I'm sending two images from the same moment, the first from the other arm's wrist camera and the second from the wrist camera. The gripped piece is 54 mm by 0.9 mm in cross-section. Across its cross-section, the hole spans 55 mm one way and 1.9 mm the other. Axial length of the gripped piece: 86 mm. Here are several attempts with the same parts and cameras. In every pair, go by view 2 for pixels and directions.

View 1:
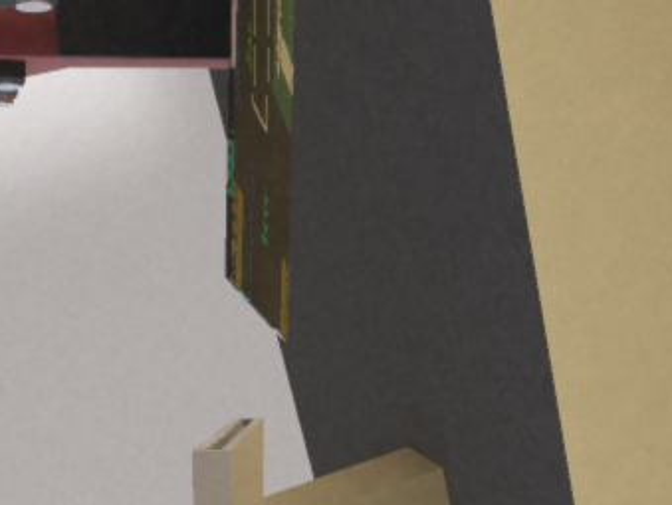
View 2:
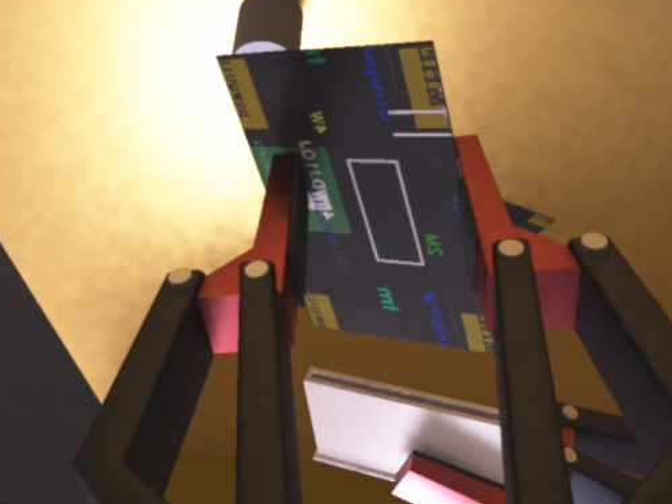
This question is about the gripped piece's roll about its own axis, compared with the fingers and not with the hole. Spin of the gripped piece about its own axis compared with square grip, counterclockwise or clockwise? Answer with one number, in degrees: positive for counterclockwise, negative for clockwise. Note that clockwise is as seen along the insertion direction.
-26
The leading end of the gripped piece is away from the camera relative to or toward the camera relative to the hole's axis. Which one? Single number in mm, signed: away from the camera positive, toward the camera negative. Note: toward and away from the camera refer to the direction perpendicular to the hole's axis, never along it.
+4.3
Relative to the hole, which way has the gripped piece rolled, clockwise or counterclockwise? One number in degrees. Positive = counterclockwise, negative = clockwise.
-5
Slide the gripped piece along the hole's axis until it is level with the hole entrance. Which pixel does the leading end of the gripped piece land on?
(405, 383)

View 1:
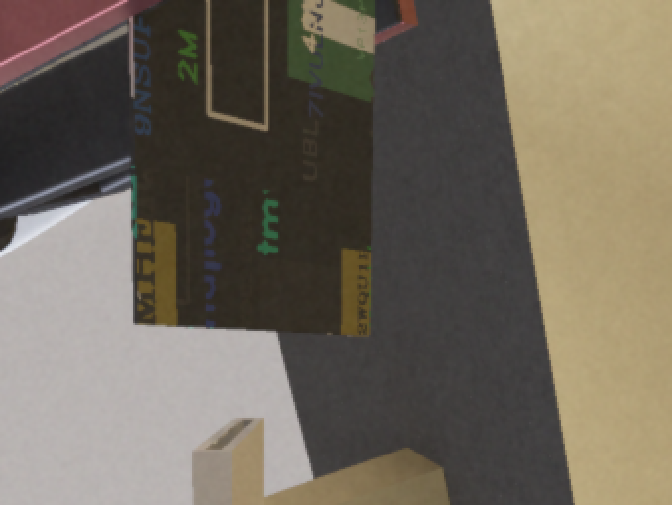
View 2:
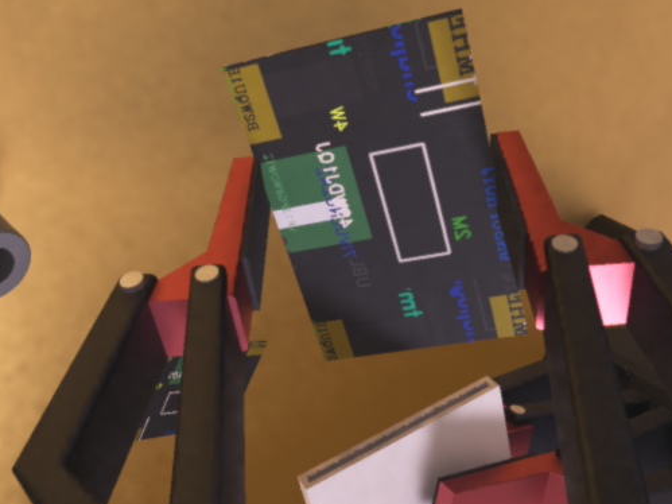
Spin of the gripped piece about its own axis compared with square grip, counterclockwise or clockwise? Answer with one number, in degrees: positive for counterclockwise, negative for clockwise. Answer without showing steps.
-6
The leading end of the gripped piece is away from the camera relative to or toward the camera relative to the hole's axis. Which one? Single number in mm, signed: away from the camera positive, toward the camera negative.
+11.2
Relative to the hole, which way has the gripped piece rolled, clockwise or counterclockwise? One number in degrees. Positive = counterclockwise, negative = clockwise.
-34
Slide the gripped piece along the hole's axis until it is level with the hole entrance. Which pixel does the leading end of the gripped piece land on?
(433, 394)

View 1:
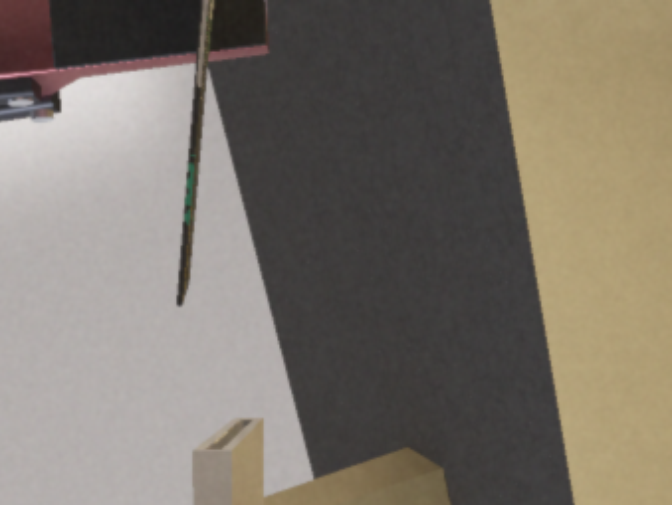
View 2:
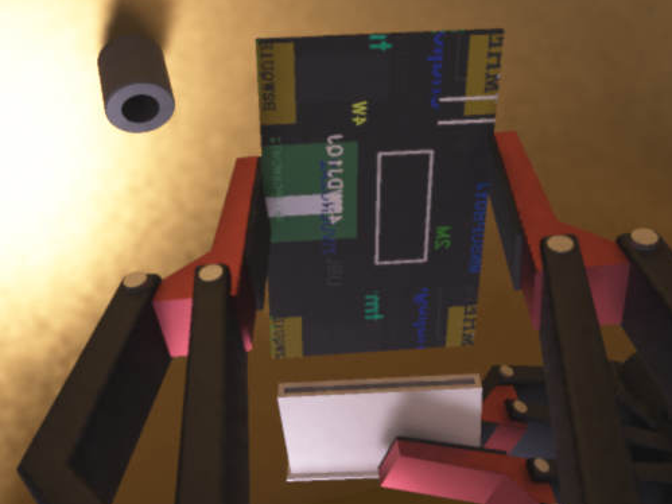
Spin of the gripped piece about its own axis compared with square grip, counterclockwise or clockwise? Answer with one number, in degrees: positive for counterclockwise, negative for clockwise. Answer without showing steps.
+7
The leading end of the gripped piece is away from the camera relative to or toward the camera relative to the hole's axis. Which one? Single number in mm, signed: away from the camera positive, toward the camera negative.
-7.6
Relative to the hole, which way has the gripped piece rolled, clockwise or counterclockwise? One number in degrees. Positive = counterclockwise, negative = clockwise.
+7
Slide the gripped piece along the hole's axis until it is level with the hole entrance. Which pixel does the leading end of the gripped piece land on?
(377, 406)

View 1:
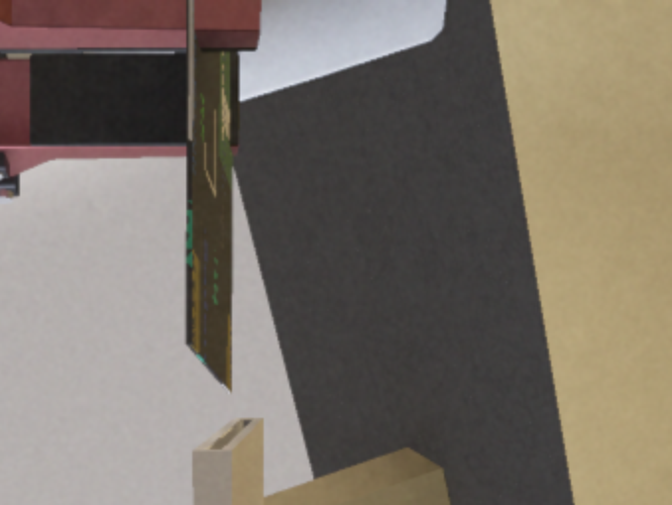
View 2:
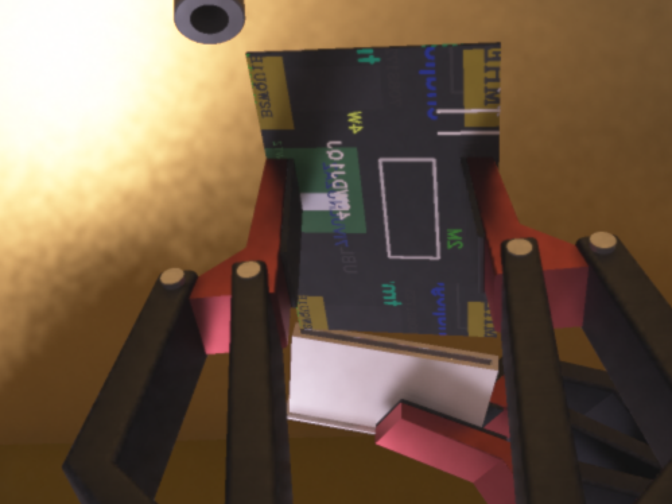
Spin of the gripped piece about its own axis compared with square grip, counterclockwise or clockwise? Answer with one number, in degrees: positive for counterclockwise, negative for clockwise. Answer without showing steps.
-9
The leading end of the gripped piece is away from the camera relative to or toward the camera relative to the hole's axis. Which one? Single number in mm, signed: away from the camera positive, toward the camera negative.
-3.3
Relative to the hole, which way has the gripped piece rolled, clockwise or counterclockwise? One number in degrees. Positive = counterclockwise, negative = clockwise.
0
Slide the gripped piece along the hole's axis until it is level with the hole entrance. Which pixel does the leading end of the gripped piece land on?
(392, 354)
